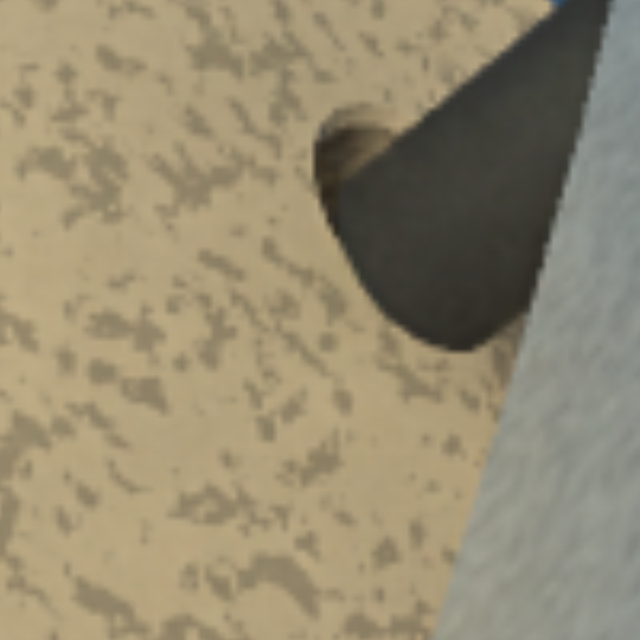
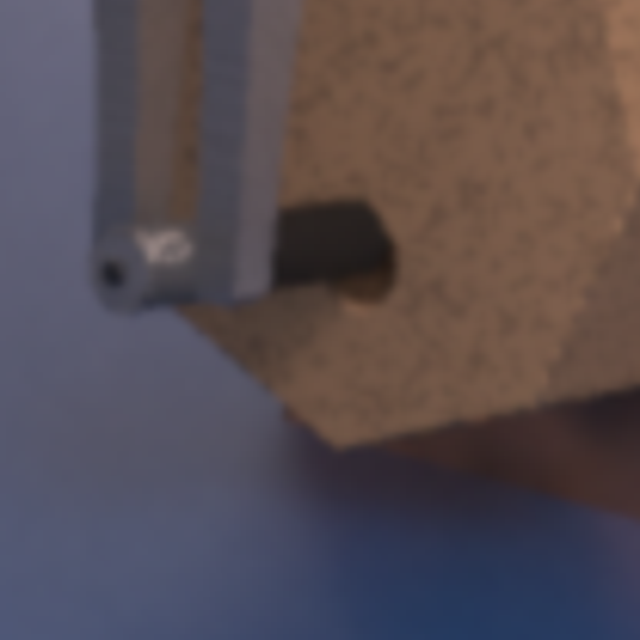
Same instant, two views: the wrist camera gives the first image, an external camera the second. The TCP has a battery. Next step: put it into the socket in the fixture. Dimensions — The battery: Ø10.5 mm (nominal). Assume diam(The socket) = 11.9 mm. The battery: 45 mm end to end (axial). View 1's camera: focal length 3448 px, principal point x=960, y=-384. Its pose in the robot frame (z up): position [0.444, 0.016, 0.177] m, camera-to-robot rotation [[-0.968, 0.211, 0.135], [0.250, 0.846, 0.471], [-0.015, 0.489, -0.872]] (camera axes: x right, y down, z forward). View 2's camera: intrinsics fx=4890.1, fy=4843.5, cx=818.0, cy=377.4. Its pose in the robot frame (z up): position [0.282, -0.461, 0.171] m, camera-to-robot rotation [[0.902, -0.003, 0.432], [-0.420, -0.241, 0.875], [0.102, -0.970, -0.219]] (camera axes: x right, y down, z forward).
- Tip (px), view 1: x=414, y=262
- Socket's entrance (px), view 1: x=417, y=218
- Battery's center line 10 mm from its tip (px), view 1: x=554, y=150
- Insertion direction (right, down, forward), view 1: [-0.72, 0.60, 0.35]
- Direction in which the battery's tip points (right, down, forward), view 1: [-0.72, 0.60, 0.35]
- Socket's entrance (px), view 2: x=358, y=261
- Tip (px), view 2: x=357, y=237
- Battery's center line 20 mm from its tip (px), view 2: x=252, y=252
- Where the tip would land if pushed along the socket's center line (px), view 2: x=358, y=237
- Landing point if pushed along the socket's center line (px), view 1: x=412, y=263
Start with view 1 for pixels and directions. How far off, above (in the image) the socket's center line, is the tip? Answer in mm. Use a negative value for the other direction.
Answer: -2
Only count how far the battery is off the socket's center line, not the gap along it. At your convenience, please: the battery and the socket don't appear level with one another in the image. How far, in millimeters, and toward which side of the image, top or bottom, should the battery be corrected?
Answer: Toward the top, 2 mm
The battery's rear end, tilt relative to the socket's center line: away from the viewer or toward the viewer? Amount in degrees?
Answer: 0°
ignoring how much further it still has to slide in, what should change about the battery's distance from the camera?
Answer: make it farther
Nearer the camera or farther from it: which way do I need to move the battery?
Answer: Farther from it.
